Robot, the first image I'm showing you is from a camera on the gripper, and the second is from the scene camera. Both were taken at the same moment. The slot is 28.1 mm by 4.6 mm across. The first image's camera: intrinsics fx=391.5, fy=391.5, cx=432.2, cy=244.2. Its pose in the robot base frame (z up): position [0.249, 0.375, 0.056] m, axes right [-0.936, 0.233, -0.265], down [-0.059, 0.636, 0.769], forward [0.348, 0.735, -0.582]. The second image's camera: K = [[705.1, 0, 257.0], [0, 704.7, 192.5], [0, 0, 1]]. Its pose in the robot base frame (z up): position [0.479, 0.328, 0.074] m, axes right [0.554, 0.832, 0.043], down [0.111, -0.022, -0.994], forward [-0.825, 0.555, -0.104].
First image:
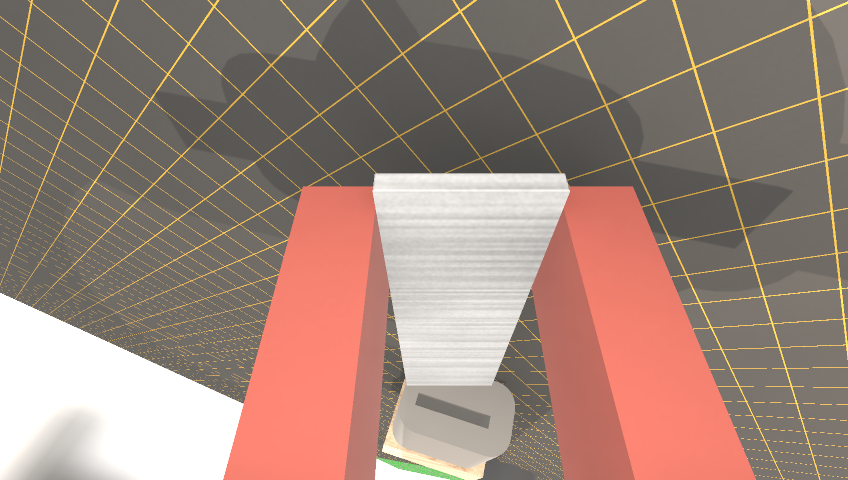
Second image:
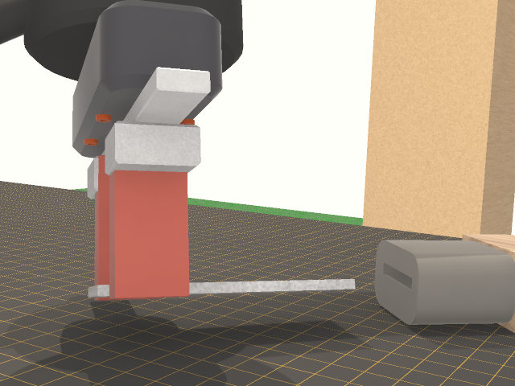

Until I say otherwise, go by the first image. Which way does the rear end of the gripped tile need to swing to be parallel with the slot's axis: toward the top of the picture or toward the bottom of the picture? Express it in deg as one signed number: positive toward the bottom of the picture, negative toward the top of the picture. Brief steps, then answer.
Tip at (449,380)
50 mm back along its center line: (456,308)
If it were straight, that would be at (489,314)
The difference has a component of 5.2 px toward the top of the picture
At about 4.24 px/mm, that's 5.2 / 4.24 = 1.2 mm
Its rear end leans asin(1.2 / 50) = 1° that way, so its tip points toward the bottom of the picture
=> +1
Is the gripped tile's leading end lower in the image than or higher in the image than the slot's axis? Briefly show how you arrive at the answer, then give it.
Tip at (449,380), slot at (453,410)
Gap along the axis ≈ 25.5 mm
Pushed straight in, it lands at (437,399)
Its miss has a component of 10.4 px toward the top of the picture
Scale that way ≈ 2.84 px/mm
Offset = 10.4 / 2.84 = 3.7 mm
=> Higher
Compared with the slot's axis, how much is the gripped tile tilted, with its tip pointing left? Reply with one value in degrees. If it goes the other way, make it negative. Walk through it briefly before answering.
Tip at (449,380)
50 mm back along its center line: (456,308)
If it were straight, that would be at (489,314)
The difference has a component of 32.2 px left
At about 4.51 px/mm, that's 32.2 / 4.51 = 7.1 mm
Its rear end leans asin(7.1 / 50) = 8° that way, so its tip points right
=> -8
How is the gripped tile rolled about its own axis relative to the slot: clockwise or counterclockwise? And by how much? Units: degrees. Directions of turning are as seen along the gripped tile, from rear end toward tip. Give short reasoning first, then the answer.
Across its tip, its midline runs from (407,380) to (491,380)
Matched to the slot, that would run from (409,369) to (490,391)
So it's rolled about 15° counterclockwise
=> 15° counterclockwise
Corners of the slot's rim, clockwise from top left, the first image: (418,392), (490,416), (488,428), (415,404)
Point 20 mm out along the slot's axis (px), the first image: (464,396)
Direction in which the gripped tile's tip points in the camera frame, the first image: [0.00, 0.59, 0.81]
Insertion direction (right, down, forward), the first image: [-0.14, 0.57, 0.81]
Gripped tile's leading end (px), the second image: (338,285)
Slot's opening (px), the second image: (396,275)
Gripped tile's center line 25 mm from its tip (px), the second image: (274,286)
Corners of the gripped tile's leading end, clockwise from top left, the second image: (322,281), (355,278), (355,288), (323,290)
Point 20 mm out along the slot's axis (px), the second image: (347,275)
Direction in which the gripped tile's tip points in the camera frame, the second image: [0.94, 0.02, 0.34]
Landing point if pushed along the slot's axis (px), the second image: (403,284)
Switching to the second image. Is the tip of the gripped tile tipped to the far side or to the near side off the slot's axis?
Far side
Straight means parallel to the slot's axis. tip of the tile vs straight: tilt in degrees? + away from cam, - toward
+8°
